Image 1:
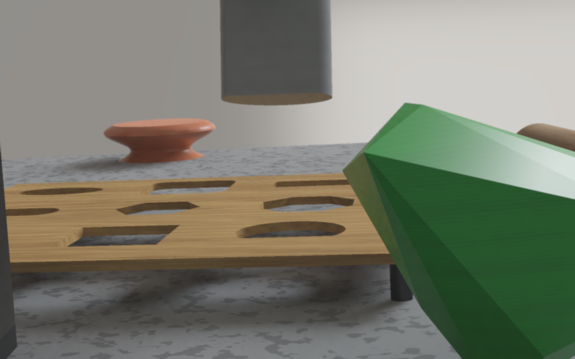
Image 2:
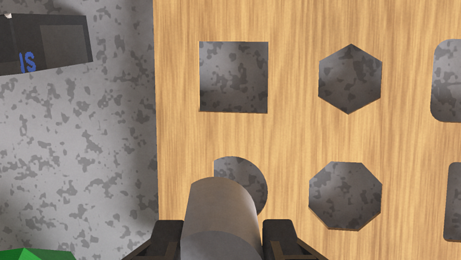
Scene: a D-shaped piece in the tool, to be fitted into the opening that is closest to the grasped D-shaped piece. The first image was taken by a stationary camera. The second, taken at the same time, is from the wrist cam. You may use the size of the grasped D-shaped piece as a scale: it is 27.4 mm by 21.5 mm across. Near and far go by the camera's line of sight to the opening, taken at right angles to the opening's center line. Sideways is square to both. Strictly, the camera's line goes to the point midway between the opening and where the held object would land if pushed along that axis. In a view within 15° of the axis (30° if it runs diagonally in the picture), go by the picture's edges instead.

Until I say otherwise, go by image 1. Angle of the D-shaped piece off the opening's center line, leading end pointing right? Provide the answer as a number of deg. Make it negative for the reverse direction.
-1.9
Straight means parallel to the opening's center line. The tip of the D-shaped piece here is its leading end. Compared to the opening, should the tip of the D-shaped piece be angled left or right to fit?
Right.
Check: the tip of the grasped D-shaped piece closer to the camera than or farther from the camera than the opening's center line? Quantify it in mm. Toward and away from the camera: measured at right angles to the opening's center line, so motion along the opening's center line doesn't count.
0 mm
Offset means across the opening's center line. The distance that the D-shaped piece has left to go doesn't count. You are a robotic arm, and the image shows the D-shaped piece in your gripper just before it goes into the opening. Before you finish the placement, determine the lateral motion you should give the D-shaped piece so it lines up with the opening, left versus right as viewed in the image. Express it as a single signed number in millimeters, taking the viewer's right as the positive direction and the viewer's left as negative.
+2 mm
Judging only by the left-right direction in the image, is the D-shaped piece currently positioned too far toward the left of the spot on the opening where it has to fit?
Yes
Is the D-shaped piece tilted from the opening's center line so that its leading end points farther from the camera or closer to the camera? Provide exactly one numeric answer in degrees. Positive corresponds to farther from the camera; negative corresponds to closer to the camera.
-10.7
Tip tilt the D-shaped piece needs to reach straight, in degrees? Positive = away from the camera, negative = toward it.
+10.7°
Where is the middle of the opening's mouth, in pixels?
(289, 231)
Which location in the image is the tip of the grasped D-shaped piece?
(276, 98)
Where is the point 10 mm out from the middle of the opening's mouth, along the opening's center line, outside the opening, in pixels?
(287, 191)
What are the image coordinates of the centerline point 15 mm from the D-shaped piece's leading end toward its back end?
(275, 38)
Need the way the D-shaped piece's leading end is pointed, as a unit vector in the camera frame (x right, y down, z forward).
[0.02, 1.00, -0.06]
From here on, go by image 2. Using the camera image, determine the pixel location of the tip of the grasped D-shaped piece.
(215, 216)
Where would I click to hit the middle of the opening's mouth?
(232, 190)
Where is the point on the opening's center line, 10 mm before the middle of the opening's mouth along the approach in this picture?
(228, 198)
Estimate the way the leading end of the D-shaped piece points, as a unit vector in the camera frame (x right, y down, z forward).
[-0.01, -0.21, 0.98]
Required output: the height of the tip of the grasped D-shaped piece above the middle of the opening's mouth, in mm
33
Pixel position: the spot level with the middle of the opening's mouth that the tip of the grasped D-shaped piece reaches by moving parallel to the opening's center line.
(232, 186)
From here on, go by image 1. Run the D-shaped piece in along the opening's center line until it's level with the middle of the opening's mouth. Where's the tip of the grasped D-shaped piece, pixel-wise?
(283, 231)
